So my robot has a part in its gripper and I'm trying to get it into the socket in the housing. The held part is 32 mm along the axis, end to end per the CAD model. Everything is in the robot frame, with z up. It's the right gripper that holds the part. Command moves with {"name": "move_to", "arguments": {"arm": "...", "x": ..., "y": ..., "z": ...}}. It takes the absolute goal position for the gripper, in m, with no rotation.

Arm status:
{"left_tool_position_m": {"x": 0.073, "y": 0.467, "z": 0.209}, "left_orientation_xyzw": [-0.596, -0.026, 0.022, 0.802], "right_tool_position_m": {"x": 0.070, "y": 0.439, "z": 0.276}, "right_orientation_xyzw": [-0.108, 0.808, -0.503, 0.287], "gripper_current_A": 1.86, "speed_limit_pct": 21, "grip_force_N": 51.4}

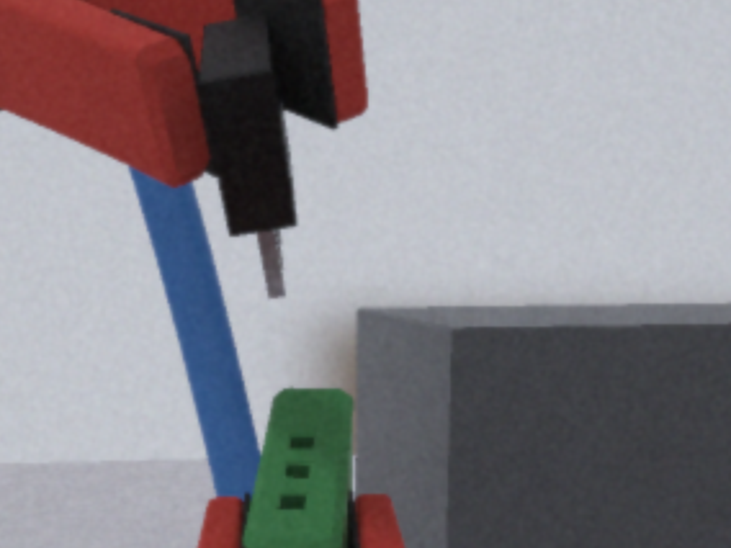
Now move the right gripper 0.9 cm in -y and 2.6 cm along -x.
{"name": "move_to", "arguments": {"arm": "right", "x": 0.044, "y": 0.430, "z": 0.276}}

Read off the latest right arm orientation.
[-0.108, 0.808, -0.503, 0.287]
